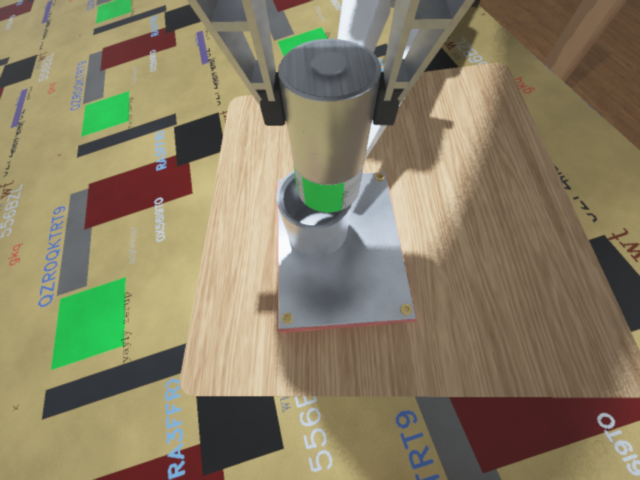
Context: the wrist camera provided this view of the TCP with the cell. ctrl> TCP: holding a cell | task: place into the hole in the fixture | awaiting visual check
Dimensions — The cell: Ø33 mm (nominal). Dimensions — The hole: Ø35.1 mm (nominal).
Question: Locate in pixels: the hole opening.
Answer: (314, 195)

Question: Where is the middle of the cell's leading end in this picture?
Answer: (328, 186)

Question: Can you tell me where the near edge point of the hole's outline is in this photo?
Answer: (314, 223)

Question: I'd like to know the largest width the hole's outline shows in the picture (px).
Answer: 64 px

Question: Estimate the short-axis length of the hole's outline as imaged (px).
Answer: 54 px

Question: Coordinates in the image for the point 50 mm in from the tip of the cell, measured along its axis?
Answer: (329, 98)

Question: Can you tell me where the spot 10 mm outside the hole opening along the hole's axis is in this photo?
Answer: (313, 184)

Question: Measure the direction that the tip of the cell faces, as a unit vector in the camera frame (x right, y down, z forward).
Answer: [0.02, 0.44, 0.90]

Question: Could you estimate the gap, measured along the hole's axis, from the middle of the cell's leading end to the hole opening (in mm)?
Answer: 6 mm

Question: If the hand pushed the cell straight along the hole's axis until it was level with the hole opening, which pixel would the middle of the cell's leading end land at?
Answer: (328, 193)

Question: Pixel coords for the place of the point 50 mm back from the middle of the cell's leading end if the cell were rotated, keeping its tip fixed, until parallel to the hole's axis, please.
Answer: (329, 102)

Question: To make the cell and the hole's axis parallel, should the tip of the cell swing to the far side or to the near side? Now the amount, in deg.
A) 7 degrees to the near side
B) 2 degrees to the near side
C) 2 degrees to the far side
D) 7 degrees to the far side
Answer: C

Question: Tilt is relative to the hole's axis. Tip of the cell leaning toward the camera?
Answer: Yes

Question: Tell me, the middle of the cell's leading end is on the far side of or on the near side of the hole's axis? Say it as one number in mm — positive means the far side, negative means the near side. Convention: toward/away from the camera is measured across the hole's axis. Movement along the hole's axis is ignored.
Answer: 1
